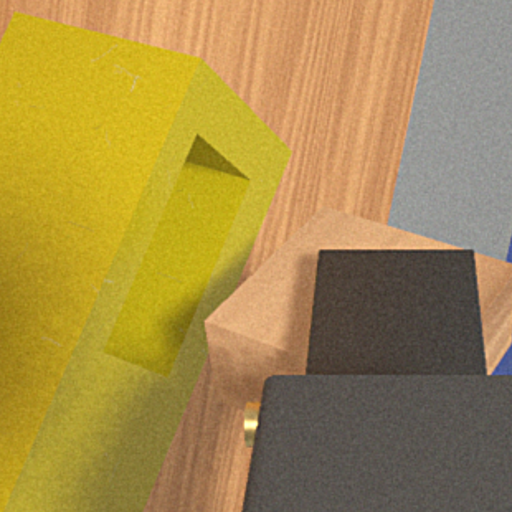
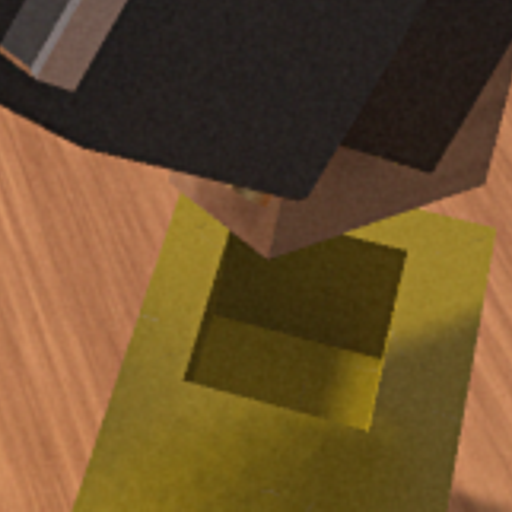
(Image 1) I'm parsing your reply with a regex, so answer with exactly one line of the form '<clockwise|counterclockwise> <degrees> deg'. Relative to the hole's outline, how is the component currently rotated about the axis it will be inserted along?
clockwise 38 deg

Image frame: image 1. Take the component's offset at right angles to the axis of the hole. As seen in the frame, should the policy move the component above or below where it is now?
Above
